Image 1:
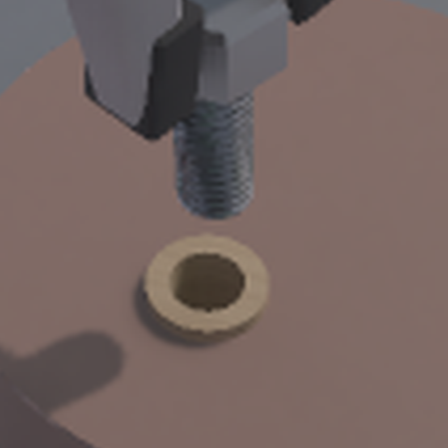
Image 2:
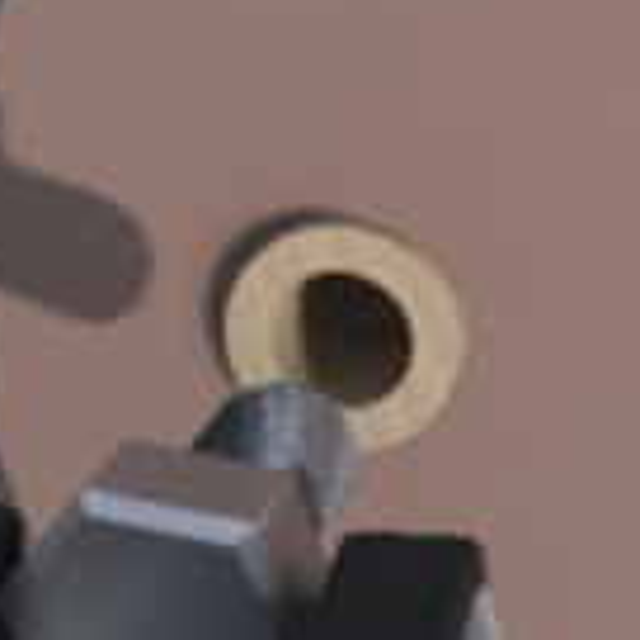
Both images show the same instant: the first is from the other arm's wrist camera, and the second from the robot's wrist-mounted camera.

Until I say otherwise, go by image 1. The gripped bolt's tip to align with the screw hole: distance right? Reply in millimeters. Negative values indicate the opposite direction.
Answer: -1.4
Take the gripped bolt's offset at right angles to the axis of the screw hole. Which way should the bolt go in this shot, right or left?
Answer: It should go left.
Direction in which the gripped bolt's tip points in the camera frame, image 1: [0.13, 0.74, 0.66]
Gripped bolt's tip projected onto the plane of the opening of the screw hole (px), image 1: (216, 288)
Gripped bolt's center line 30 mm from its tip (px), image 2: (167, 621)
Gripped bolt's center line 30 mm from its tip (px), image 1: (210, 15)
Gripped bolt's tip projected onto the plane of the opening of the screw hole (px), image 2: (340, 365)
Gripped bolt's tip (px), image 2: (285, 449)
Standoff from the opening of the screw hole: 19.5 mm
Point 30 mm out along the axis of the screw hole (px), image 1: (202, 128)
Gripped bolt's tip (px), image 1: (215, 193)
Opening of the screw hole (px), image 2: (341, 340)
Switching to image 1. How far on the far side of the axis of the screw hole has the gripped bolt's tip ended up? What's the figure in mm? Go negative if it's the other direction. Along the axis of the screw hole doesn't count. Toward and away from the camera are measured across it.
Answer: -1.3
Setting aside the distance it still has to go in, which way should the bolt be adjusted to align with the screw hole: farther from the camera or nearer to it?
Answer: Farther
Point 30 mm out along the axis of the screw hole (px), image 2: (250, 474)
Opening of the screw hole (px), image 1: (206, 281)
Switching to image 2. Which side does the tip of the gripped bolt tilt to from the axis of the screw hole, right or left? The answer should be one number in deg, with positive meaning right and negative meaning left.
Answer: 0
